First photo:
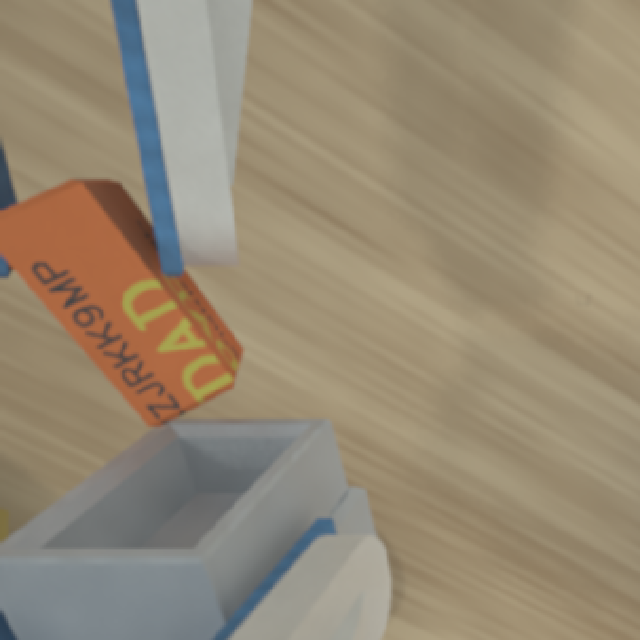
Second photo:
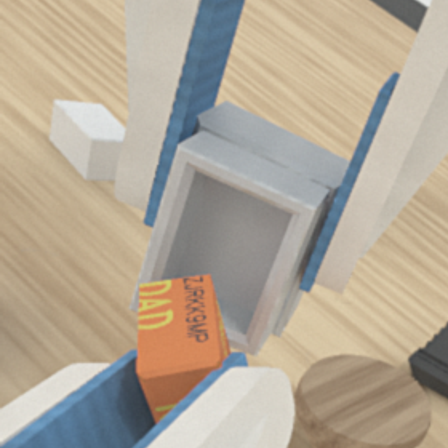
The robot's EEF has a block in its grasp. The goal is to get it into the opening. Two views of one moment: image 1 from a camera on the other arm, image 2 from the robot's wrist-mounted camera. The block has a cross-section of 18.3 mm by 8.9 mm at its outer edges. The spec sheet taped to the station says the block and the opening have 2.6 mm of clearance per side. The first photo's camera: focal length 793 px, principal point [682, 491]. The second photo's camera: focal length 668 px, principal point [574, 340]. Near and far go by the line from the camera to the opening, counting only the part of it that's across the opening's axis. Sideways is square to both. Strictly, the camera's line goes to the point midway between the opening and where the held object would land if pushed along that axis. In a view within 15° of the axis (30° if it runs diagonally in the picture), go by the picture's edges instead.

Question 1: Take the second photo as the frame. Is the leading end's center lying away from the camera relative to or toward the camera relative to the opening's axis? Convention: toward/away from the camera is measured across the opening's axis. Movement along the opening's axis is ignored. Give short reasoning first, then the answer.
The second photo: leading end at [191, 328], opening at [219, 260]
The first photo: leading end at [204, 388], opening at [180, 477]
Let g be the gap along the axis, d the offset away from the second photo's camera, and s the offset to the right in the second photo
s ≈ 3.2 mm
In the second photo it looks 10.5 mm out along the axis: 0.51 g + 0.86 d - 0.02 s = 10.5
In the first photo it looks 8.7 mm out along the axis: 0.91 g + 0.25 d + 0.33 s = 8.7
Solving: g = 6.0 mm, d = 8.7 mm
Answer: away
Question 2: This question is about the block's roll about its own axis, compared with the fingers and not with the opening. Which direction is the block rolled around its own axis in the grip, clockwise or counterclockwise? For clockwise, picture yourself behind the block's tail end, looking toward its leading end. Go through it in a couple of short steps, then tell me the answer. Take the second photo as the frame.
Across its leading end, its midline runs from [162, 332] to [219, 323]
Square in the fingers, that would run from [162, 334] to [218, 321]
So it's rolled about 6° clockwise
Answer: clockwise
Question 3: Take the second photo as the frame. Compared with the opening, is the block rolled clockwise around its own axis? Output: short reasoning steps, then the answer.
Across its leading end, its midline runs from [162, 332] to [219, 323]
Matched to the opening, that would run from [162, 323] to [218, 332]
So it's rolled about 26° counterclockwise
Answer: no
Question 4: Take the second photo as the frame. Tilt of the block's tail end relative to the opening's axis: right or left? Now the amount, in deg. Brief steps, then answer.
Leading end at [191, 328]
10 mm back along its center line: [193, 367]
If it were straight, that would be at [162, 362]
The difference has a component of 27.7 px right
At about 7.82 px/mm, that's 27.7 / 7.82 = 3.5 mm
Its tail end leans asin(3.5 / 10) = 20° that way, so its leading end points left
Answer: 20° right
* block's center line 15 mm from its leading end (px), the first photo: [104, 261]
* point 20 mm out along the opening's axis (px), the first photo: [109, 284]
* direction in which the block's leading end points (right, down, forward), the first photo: [0.38, 0.78, 0.49]
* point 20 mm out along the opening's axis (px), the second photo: [163, 321]
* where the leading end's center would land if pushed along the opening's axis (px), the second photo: [205, 310]
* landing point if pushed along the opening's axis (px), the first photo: [220, 437]
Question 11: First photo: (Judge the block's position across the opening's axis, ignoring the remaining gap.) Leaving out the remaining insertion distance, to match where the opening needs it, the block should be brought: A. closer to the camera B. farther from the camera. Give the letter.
A
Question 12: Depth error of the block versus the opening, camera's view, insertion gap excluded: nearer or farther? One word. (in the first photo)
farther
